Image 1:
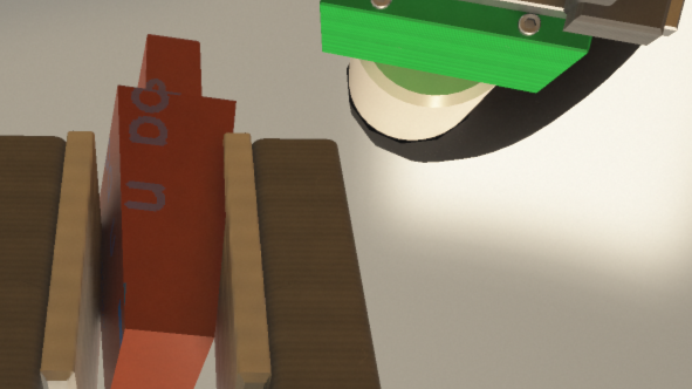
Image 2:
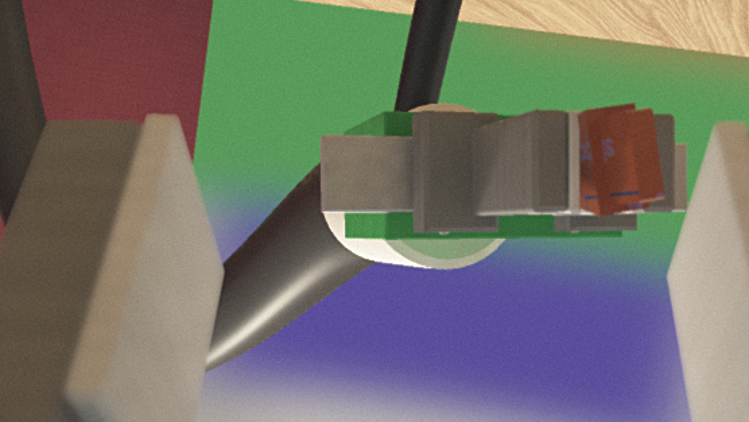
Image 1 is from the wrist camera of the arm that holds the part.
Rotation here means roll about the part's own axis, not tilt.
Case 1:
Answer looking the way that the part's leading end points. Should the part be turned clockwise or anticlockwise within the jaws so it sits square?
Anticlockwise
